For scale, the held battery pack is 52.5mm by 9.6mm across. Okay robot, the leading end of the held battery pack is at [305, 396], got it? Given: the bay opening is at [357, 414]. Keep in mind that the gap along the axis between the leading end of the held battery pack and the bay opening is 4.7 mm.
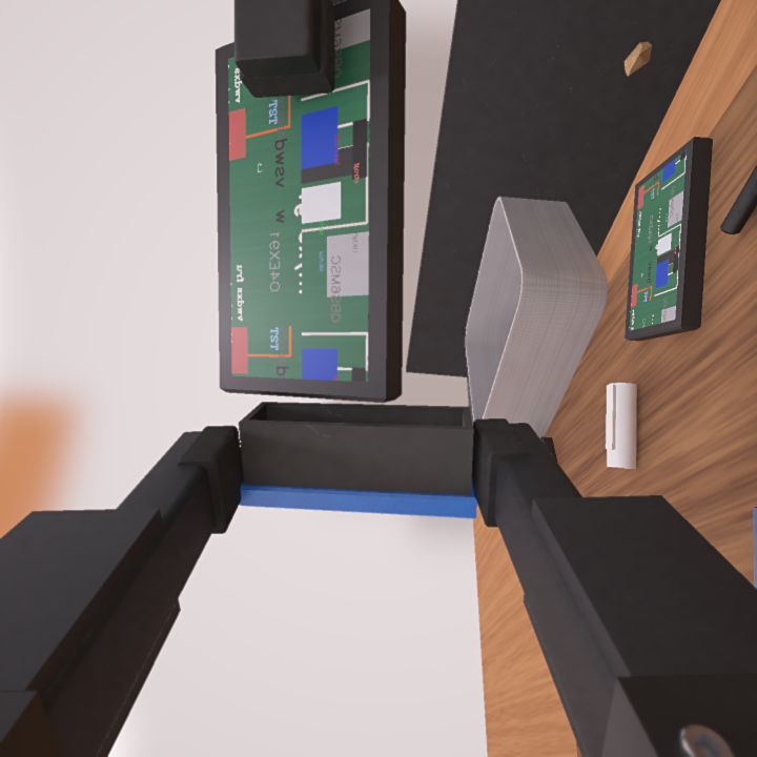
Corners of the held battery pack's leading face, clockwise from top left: [226, 392], [243, 390], [395, 400], [383, 403]
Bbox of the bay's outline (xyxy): [247, 403, 465, 426]
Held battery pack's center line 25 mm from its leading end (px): [305, 302]
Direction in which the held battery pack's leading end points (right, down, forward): [-0.01, 1.00, 0.06]
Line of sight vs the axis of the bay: 69.9°
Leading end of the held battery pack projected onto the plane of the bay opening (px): [306, 412]
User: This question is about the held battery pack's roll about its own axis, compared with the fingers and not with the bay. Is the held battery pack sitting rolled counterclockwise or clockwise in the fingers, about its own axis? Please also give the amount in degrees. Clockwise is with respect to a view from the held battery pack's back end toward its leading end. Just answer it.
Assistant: 19.0° clockwise
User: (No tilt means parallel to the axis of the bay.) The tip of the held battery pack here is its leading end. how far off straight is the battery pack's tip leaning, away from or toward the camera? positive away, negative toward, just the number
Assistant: -12.0°
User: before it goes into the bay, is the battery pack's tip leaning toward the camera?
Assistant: yes
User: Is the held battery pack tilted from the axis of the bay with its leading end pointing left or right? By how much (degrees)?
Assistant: 2.8° left
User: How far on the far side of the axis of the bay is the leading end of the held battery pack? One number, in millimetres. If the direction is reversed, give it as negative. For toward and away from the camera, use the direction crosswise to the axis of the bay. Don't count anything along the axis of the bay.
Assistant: +3.5
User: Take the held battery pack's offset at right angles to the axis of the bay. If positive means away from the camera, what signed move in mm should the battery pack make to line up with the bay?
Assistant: -3.5 mm
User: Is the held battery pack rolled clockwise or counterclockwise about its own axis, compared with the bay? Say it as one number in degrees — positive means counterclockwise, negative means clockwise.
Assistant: -19.0
